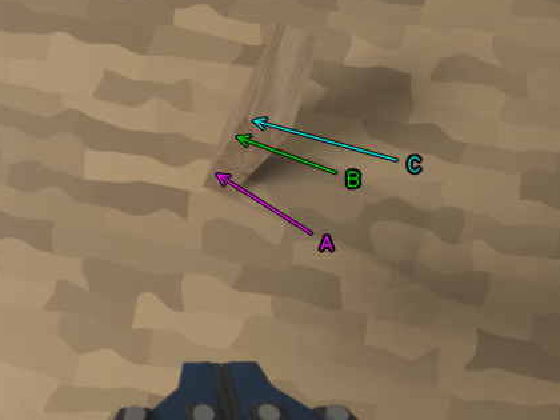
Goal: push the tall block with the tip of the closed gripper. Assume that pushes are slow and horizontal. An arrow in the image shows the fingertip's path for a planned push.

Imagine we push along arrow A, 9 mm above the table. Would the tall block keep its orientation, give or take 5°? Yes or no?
No
